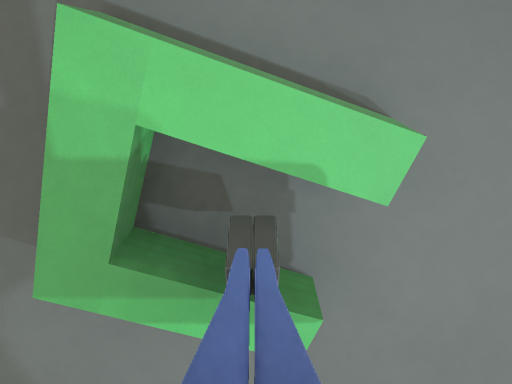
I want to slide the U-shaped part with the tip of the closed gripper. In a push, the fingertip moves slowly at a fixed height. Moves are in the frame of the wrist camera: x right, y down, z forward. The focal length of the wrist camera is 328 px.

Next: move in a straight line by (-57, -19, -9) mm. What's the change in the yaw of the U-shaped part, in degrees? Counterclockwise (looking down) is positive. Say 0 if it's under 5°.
0
